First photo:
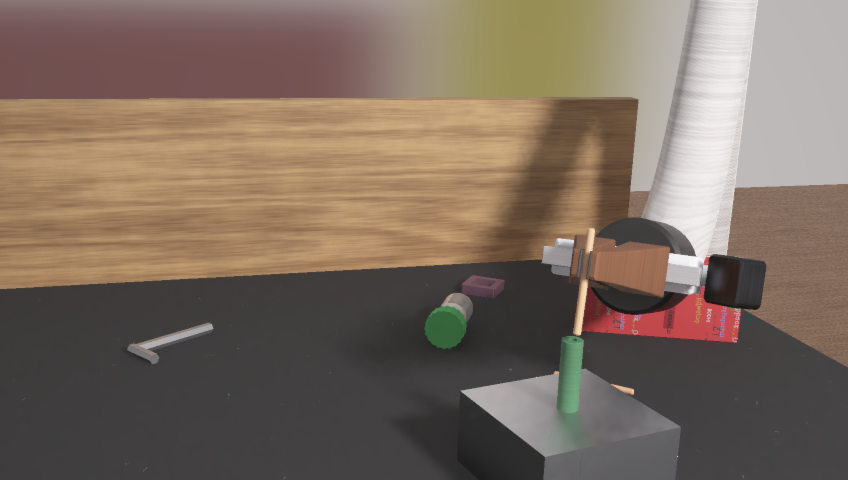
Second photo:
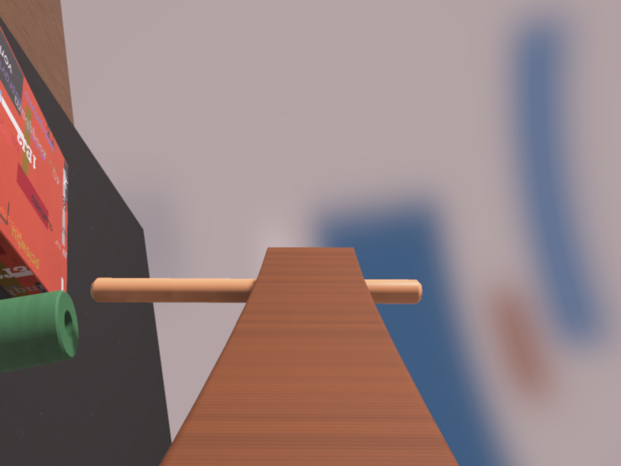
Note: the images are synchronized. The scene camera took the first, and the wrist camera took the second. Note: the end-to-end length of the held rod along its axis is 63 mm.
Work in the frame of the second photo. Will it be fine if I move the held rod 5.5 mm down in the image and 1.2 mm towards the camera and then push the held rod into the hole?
No. Swing the held rod's rear end 10 degrees up in the image and 11 degrees away from the camera, pivoting on its leading end. Then make that move, and slide it straight in.
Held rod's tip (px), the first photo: (576, 335)
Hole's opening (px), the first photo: (572, 339)
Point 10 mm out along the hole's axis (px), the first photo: (573, 323)
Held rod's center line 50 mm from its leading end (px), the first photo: (588, 249)
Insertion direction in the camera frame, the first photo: [-0.04, 0.96, 0.26]
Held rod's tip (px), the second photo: (93, 290)
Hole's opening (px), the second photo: (68, 324)
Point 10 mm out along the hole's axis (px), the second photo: (124, 314)
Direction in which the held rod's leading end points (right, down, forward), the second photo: [-1.00, -0.01, 0.00]
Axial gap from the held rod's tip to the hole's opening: 4.9 mm
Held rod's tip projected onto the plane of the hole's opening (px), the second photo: (66, 294)
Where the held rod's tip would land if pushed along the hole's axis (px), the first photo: (576, 343)
